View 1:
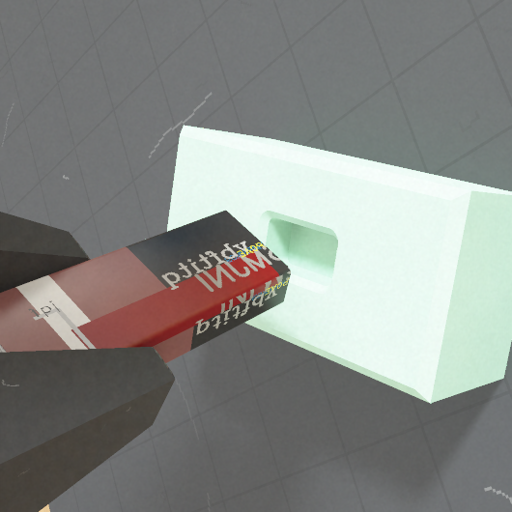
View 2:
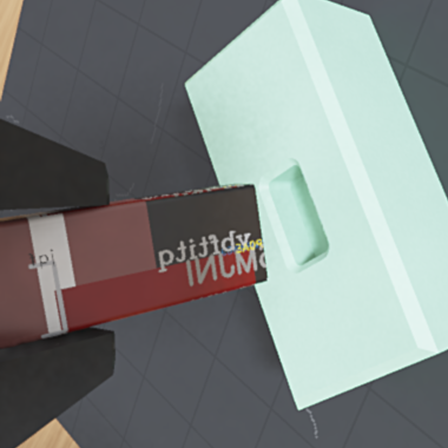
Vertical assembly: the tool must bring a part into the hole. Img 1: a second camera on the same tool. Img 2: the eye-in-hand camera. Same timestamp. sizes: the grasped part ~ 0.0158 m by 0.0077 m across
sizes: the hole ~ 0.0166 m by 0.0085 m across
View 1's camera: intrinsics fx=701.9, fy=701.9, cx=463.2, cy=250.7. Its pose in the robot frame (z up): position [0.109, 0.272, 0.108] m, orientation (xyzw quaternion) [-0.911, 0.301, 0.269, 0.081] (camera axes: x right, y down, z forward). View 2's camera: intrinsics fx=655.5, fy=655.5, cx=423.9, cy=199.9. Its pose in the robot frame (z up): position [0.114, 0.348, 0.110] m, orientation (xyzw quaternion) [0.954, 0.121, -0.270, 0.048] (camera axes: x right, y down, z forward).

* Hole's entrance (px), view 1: [294, 251]
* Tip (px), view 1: [253, 256]
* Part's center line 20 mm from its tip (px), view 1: [132, 309]
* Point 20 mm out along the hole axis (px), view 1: [190, 253]
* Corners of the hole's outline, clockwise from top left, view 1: [264, 215], [334, 237], [325, 288], [257, 263]
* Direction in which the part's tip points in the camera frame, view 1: [0.59, -0.35, 0.73]
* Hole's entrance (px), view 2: [292, 215]
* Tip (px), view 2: [251, 231]
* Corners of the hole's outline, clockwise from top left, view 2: [261, 183], [293, 162], [326, 249], [292, 268]
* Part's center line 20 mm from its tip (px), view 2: [119, 258]
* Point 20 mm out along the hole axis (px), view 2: [199, 221]
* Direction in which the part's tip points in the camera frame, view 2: [0.77, -0.16, 0.62]
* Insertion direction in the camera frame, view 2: [0.53, -0.03, 0.85]
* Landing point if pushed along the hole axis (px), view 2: [296, 227]
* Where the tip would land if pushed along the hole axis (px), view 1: [303, 255]
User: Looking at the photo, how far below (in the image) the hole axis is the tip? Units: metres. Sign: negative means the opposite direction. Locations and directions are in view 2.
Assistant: 0.0022
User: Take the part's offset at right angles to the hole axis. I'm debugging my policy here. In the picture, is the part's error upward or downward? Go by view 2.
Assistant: Downward
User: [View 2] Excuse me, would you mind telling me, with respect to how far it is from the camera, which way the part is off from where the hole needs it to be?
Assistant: Too near the camera
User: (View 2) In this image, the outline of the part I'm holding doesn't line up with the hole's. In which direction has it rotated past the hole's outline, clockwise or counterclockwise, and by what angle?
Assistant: Clockwise, 25°.
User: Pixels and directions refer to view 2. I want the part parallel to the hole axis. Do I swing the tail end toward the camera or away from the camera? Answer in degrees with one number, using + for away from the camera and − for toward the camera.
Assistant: -20
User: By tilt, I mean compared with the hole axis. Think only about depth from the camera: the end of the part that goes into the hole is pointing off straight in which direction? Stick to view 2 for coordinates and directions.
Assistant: Toward the camera
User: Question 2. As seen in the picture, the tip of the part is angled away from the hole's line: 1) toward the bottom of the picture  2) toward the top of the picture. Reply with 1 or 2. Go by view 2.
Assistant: 2
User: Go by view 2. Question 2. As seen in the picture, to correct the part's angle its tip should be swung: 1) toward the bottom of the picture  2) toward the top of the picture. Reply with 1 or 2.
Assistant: 1
